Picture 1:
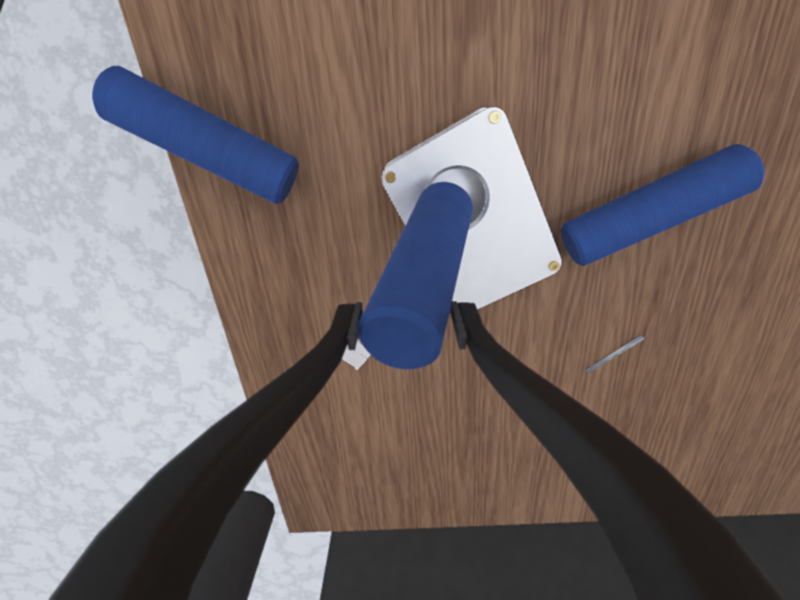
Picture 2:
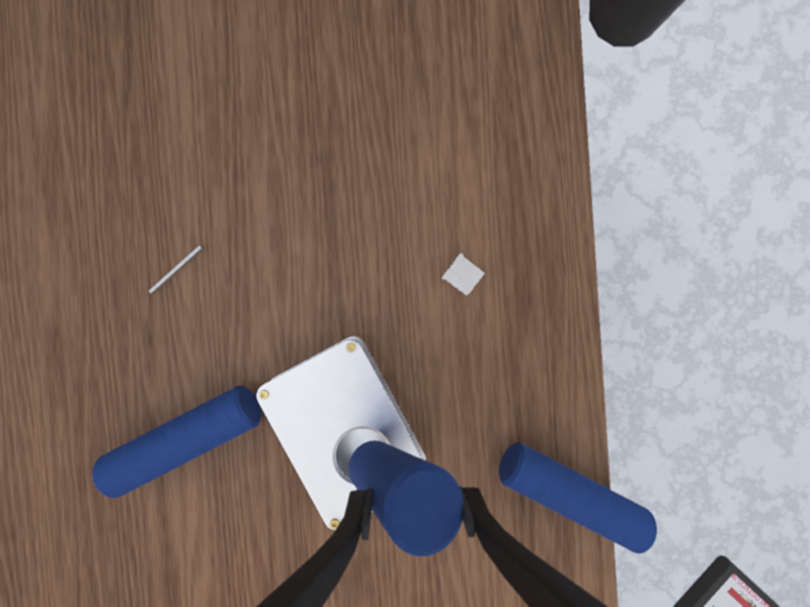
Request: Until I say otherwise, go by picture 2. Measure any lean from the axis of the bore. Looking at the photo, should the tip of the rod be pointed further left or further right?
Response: It should be pointed further right.
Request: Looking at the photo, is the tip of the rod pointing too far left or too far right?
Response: It's pointing too far left.
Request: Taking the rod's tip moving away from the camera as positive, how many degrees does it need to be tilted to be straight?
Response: -17°
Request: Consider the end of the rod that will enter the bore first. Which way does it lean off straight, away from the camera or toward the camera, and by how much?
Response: Away from the camera, 17°
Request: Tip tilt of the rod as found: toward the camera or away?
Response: As found, the tip is tilted 17° away from the camera.
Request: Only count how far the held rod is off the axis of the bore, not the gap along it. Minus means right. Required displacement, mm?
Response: 7.2 mm
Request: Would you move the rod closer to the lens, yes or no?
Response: No
